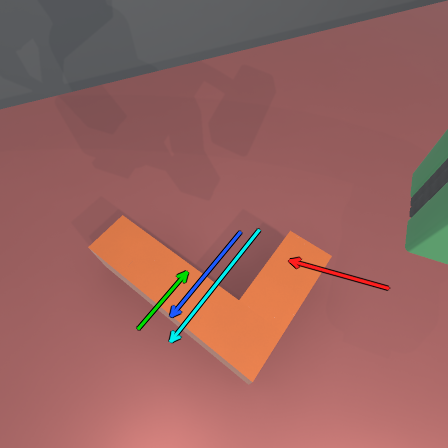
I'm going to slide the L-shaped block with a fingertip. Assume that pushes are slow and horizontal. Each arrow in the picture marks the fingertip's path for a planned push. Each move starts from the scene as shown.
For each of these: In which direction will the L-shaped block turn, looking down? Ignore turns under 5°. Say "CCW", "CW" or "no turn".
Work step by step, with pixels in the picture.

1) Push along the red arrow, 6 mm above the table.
Center of mass: (213, 292)
Path: (387, 288) to (290, 260)
Looking along the push, its line passes 40 mm right of the center of mass.
Pushing on the right turns it counterclockwise.
Answer: CCW

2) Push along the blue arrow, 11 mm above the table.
Center of mass: (213, 292)
Path: (240, 232) to (171, 315)
Looking along the push, its line passes 13 mm right of the center of mass.
Pushing on the right turns it counterclockwise.
Answer: CCW
